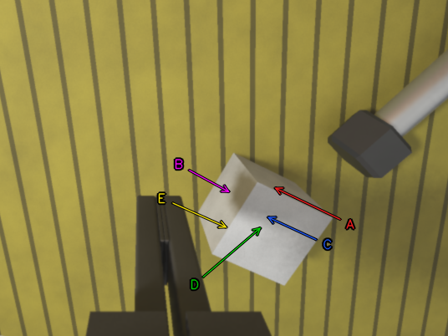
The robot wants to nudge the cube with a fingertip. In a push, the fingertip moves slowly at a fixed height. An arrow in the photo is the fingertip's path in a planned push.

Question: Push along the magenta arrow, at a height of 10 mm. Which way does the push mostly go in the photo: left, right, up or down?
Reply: right

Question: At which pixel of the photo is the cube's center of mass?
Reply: [257, 214]

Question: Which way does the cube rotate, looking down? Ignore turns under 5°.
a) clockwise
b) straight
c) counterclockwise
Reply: b
